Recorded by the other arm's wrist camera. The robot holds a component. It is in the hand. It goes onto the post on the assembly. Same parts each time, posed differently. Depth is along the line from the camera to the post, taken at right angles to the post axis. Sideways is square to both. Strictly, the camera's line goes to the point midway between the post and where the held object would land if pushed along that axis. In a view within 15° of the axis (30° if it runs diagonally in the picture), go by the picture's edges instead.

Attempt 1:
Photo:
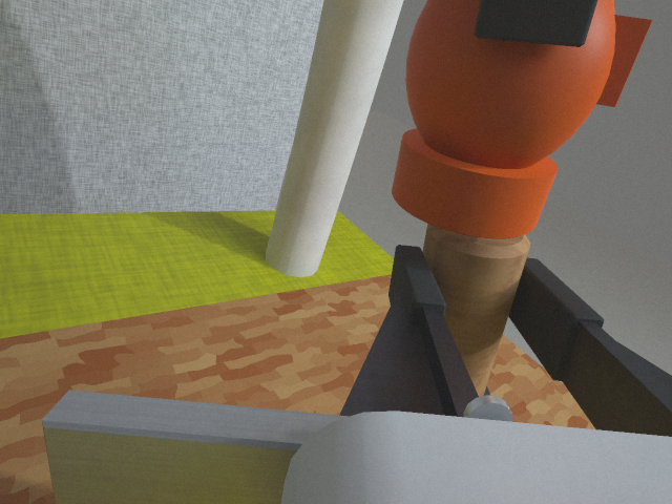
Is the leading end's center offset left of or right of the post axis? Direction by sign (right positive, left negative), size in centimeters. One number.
-0.51
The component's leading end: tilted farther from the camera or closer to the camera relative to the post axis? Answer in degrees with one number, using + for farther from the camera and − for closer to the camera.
1
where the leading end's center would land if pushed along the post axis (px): (457, 224)
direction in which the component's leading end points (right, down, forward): [-0.13, 0.86, 0.49]

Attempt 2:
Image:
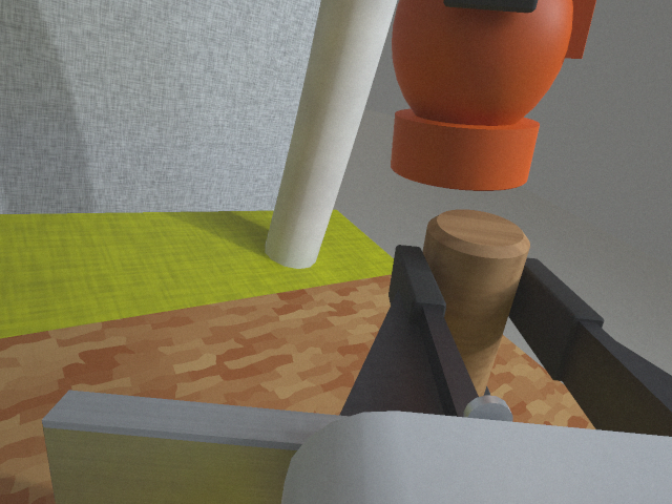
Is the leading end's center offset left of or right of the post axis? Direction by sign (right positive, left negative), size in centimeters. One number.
-0.82
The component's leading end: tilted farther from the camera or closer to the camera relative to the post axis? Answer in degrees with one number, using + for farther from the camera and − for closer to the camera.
-2
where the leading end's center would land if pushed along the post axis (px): (449, 206)
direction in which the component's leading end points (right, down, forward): [-0.04, 0.91, 0.41]

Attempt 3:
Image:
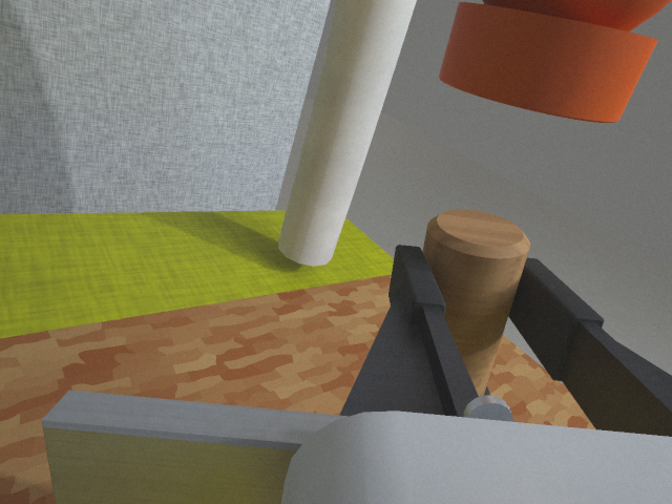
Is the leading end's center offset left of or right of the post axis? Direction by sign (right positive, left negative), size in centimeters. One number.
0.24
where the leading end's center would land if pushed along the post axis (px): (486, 240)
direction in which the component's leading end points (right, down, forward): [-0.18, 0.86, 0.48]

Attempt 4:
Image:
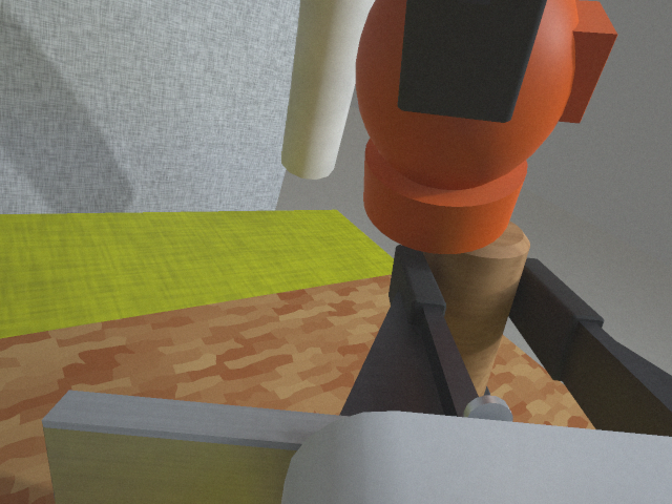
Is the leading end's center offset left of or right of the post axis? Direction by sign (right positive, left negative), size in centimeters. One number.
-1.12
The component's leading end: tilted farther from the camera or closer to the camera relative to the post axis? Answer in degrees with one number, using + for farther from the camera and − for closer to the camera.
19
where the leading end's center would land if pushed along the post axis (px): (431, 223)
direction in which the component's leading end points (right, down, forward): [0.01, 0.70, 0.72]

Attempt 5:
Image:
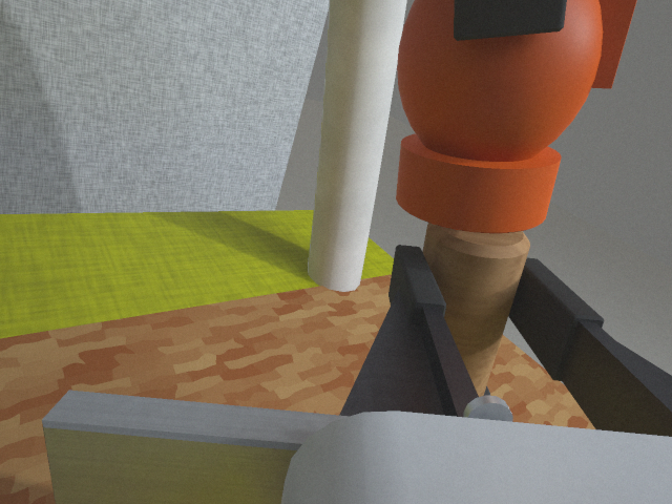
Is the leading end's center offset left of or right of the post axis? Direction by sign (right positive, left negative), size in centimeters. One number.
-0.37
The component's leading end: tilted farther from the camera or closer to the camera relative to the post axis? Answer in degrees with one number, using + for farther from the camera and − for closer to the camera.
0
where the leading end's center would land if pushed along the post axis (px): (463, 226)
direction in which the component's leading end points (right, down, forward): [-0.03, 0.90, 0.44]

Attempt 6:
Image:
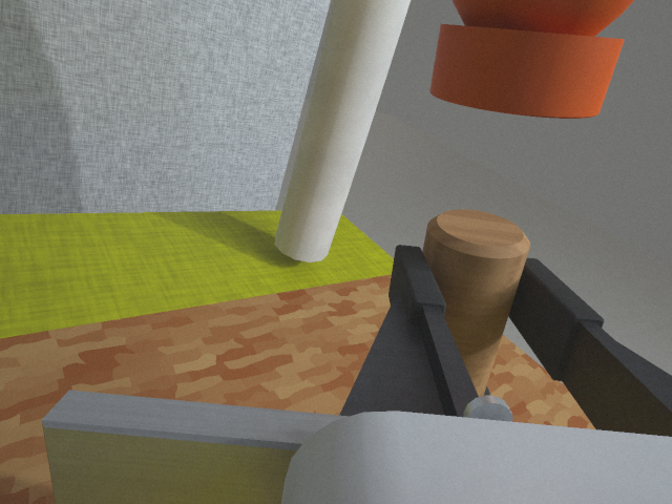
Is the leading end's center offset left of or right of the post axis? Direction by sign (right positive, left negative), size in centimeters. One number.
0.00
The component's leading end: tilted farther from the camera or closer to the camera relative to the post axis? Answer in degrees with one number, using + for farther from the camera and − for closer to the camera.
0
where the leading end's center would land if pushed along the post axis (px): (479, 226)
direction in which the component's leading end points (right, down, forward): [-0.07, 0.88, 0.46]

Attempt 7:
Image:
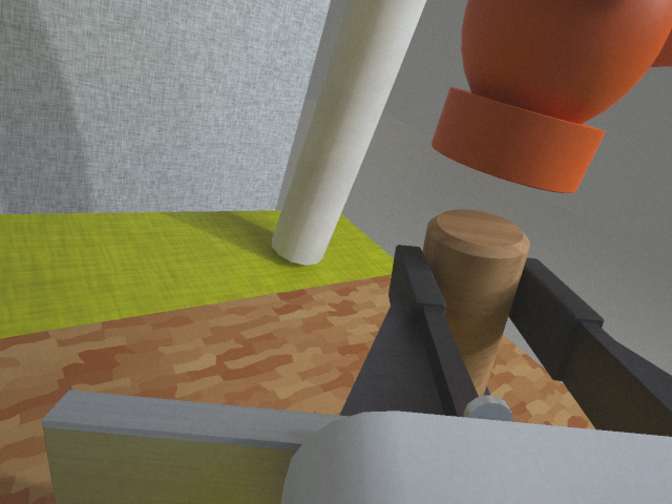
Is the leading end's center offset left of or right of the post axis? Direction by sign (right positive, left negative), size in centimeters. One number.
0.14
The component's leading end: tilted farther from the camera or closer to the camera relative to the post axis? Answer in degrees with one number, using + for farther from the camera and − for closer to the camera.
-7
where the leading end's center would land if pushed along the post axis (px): (486, 221)
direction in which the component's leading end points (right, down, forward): [-0.25, 0.88, 0.40]

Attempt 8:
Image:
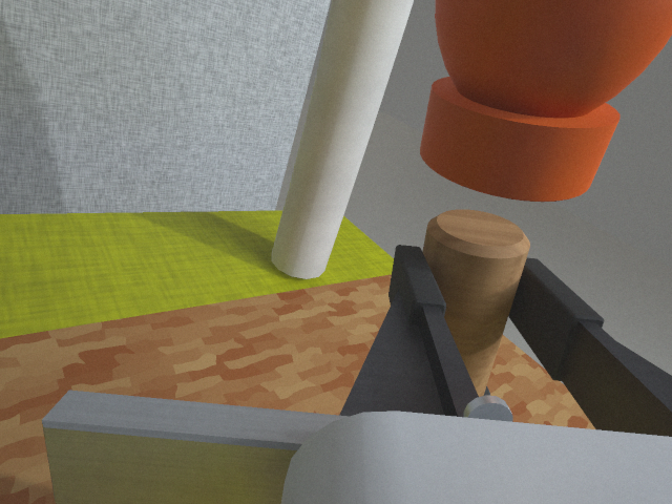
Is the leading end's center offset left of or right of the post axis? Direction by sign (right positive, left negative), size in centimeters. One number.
0.13
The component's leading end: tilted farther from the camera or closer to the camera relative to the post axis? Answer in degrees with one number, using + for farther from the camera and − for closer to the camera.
6
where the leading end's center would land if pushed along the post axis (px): (481, 241)
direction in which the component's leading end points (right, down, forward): [-0.08, 0.83, 0.56]
